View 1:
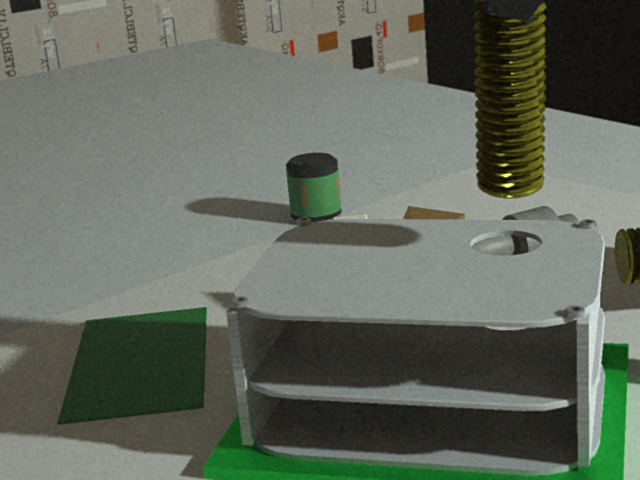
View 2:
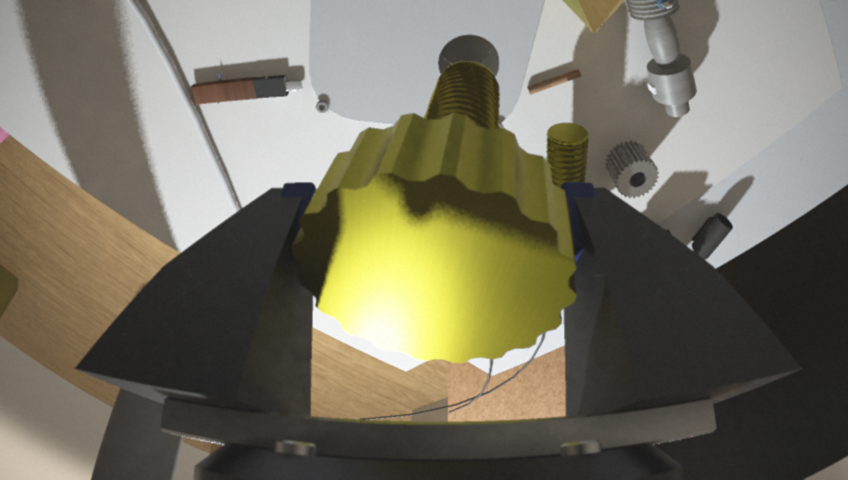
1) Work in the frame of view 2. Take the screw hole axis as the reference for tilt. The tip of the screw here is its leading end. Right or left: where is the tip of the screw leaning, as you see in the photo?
right
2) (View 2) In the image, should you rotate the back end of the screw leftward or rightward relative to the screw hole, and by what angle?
Rightward, 8°
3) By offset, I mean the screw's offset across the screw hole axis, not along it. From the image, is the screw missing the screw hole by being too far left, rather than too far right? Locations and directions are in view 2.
Yes
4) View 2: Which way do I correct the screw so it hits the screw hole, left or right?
right
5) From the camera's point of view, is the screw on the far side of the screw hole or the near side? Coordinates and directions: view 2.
The far side
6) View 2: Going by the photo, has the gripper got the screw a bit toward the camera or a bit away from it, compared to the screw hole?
A bit away from the camera, 1 mm.
